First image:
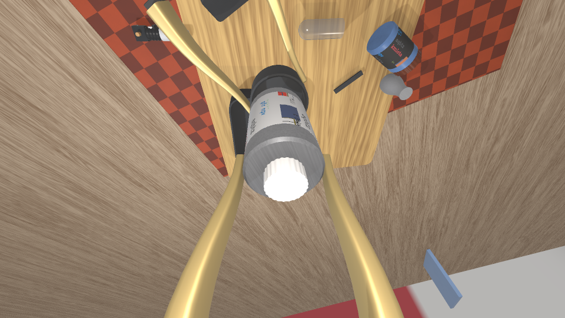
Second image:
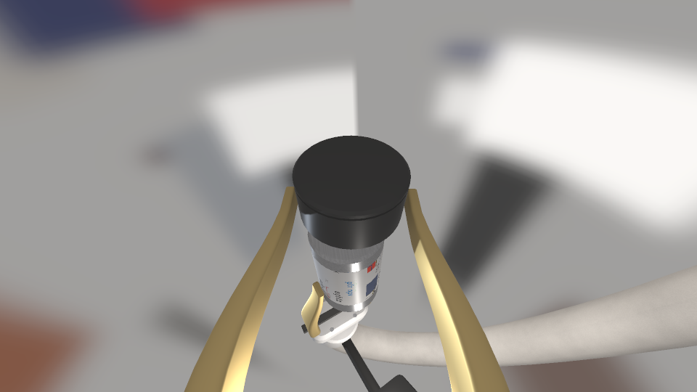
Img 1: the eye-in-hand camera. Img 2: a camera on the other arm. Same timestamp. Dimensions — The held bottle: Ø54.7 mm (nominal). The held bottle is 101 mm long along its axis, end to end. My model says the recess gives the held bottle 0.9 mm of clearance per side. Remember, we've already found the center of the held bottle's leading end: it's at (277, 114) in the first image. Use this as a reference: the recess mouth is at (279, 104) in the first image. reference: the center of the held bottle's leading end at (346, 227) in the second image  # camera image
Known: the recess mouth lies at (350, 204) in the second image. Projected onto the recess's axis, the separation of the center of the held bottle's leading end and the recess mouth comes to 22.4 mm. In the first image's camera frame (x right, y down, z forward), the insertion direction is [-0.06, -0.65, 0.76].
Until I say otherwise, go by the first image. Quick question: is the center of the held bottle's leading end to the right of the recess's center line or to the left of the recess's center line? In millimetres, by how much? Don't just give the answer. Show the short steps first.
Leading end at (277, 114), recess at (279, 104)
Gap along the axis ≈ 22.4 mm
Pushed straight in, it lands at (276, 104)
Its miss has a component of 3.1 px to the left
Scale that way ≈ 0.91 px/mm
Offset = 3.1 / 0.91 = 3.4 mm
So: Left, 3.4 mm
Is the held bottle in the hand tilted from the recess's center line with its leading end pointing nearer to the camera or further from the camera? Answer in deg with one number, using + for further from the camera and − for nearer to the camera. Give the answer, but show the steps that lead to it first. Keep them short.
If it were straight, the held bottle would be seen about 28° from end-on
It's seen about 26° from end-on
Its back end leans 28 - 26 = 2° nearer to the camera, so its leading end points further from the camera
So: +2
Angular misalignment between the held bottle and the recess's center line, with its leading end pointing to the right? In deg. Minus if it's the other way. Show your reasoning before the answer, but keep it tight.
Leading end at (277, 114)
50 mm back along its center line: (280, 141)
If it were straight, that would be at (279, 143)
The difference has a component of 1.0 px to the right
At about 1.23 px/mm, that's 1.0 / 1.23 = 0.8 mm
Its back end leans asin(0.8 / 50) = 1° that way, so its leading end points to the left
So: -1
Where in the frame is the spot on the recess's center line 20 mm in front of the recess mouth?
(280, 112)
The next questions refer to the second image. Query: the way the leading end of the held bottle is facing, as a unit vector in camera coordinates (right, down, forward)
[-0.03, -0.70, -0.72]
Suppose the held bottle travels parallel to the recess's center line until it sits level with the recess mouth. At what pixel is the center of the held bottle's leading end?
(346, 206)
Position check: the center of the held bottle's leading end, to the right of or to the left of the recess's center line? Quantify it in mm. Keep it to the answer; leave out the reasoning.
Left, 2.9 mm
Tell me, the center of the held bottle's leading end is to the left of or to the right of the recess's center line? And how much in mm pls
Left, 2.9 mm
